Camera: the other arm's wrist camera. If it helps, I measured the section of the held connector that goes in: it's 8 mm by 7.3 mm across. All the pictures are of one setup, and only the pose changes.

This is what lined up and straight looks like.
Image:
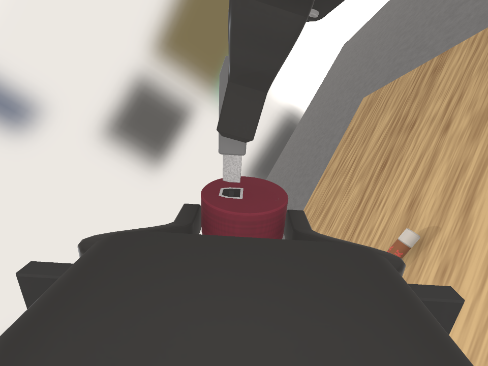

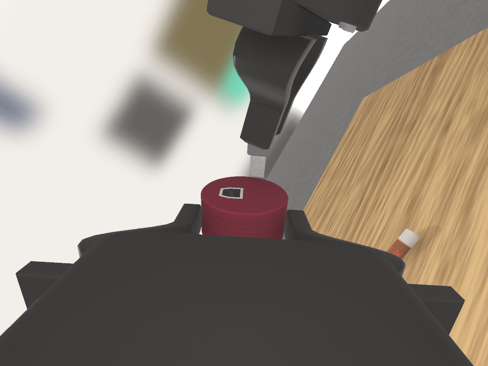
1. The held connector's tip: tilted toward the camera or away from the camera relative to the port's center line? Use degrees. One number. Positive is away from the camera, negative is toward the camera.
8.2
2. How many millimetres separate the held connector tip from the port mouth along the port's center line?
1.8 mm

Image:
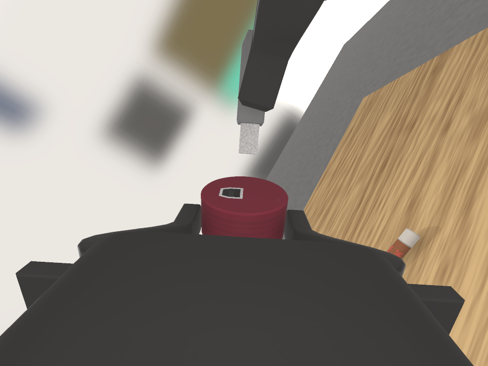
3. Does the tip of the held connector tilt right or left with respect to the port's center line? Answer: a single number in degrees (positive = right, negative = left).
-1.4
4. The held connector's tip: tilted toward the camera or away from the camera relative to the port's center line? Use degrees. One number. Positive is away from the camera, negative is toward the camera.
-16.6
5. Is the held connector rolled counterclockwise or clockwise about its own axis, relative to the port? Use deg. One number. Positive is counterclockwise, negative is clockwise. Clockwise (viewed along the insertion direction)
0.8
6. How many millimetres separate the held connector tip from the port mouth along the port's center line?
17.5 mm

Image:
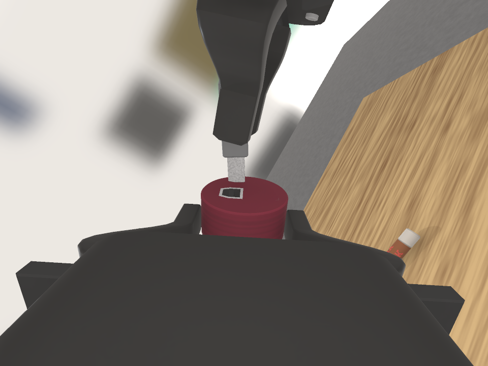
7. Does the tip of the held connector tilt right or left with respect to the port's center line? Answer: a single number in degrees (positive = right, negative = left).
4.3
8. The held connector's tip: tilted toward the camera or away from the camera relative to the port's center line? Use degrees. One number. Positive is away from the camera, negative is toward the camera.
2.7
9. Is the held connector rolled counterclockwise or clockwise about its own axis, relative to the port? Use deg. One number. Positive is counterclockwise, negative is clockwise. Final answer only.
1.3
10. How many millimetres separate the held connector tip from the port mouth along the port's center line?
4.1 mm
